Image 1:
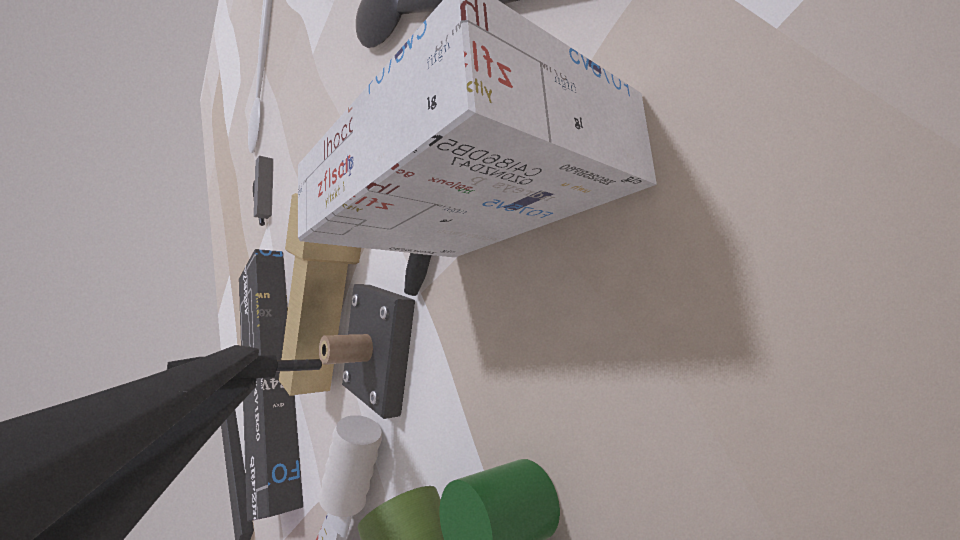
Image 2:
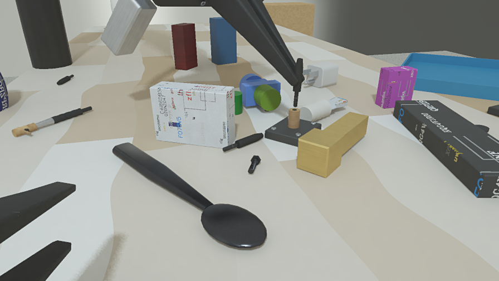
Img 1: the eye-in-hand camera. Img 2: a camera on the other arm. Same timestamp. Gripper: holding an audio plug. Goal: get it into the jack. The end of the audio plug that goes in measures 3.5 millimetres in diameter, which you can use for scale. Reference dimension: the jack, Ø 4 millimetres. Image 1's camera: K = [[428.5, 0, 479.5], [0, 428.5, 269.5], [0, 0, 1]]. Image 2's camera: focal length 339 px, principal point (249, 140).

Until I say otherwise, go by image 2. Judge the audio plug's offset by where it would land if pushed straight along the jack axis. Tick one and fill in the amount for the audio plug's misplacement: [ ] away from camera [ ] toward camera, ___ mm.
Away from camera, 4.5 mm
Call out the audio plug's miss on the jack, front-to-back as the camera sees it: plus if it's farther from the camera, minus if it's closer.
+4.5 mm
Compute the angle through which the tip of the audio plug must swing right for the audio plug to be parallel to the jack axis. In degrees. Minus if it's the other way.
+2
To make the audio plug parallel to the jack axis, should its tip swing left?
no
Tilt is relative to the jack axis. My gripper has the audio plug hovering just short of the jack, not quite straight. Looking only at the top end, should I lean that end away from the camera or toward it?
Away from the camera.
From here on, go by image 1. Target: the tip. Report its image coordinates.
(320, 364)
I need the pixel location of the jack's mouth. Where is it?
(324, 350)
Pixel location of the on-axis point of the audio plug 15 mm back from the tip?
(270, 366)
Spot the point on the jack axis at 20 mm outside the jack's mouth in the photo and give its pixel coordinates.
(257, 353)
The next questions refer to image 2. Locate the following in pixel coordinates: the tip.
(295, 106)
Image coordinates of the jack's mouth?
(294, 109)
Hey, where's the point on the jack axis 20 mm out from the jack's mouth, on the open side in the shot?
(295, 86)
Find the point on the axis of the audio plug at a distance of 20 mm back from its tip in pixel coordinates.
(297, 83)
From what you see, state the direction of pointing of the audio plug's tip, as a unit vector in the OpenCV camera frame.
[-0.03, 0.88, 0.47]
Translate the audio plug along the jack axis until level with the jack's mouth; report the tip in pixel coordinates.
(295, 108)
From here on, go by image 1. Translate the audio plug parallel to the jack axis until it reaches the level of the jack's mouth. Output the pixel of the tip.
(324, 364)
